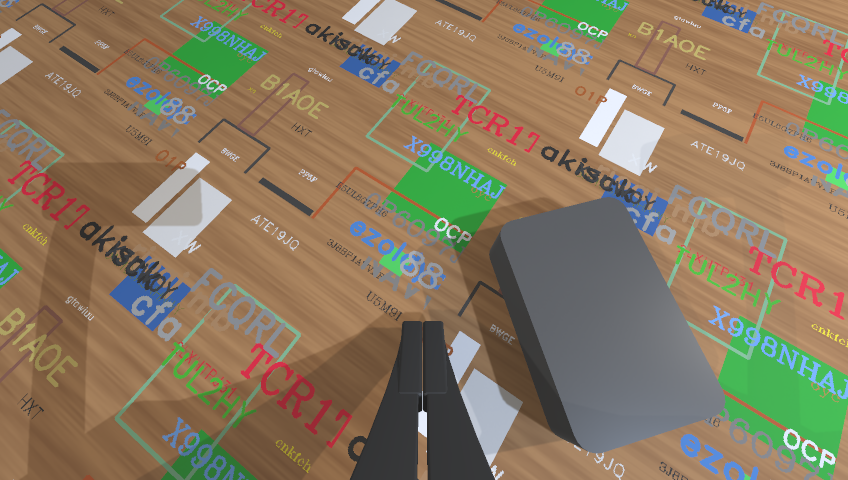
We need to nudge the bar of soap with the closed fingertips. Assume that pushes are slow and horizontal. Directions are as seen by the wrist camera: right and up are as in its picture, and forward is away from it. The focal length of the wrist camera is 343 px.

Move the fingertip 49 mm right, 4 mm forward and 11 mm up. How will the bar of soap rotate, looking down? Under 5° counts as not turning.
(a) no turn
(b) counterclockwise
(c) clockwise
c

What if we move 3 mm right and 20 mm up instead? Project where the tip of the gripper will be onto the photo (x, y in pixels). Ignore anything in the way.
(431, 279)
